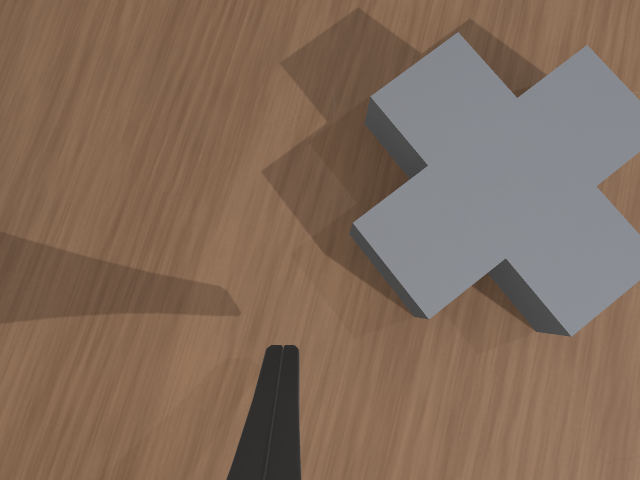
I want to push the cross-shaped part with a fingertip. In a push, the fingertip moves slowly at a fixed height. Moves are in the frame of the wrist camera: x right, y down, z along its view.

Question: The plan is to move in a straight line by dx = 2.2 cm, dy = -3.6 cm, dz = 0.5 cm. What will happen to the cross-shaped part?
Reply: It slides, and turns clockwise by about 10° (seen from above).

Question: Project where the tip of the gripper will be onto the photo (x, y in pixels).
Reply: [374, 200]

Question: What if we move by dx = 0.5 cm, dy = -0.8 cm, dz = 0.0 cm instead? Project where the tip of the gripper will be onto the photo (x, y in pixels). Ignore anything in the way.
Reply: [304, 315]

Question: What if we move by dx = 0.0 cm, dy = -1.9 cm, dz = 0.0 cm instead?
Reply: [283, 268]
